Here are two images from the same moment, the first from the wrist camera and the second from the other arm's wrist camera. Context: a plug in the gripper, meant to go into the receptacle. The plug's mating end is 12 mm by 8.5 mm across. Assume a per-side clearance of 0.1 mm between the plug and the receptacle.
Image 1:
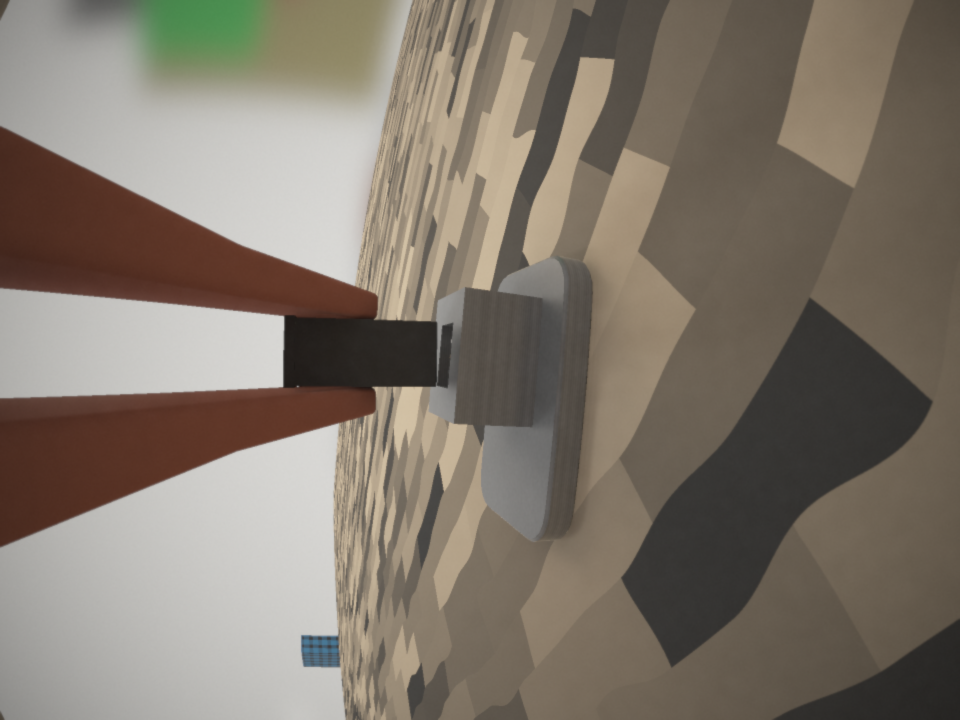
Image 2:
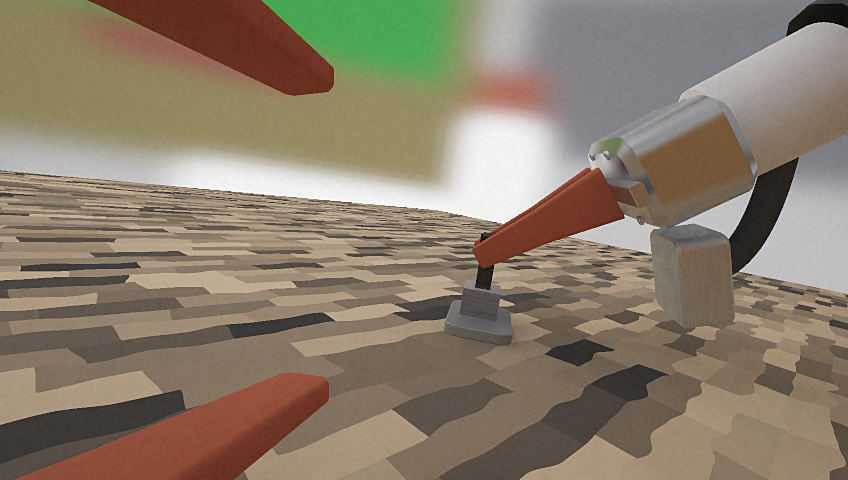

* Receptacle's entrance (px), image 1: (444, 355)
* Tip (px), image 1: (432, 354)
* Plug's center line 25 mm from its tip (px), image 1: (300, 352)
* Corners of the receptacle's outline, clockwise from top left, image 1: (442, 325), (453, 322), (447, 388), (436, 386)
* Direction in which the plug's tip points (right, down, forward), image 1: [0.95, 0.02, 0.31]
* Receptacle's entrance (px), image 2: (482, 286)
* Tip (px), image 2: (483, 282)
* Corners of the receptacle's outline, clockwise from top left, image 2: (475, 283), (490, 285), (490, 290), (474, 287)
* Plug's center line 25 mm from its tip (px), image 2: (490, 239)
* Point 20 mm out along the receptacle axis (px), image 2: (488, 252)
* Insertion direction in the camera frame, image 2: [-0.15, 0.98, 0.13]
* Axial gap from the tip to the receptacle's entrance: 2 mm
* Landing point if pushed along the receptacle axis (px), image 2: (482, 286)
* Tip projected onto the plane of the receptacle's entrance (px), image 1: (444, 355)
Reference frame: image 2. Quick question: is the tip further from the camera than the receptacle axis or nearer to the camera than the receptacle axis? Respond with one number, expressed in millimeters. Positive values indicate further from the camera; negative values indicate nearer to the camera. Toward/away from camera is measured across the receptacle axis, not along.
0
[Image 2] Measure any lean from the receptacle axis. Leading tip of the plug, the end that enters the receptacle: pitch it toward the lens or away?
Toward the lens
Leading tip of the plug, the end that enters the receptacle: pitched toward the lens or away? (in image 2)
Away
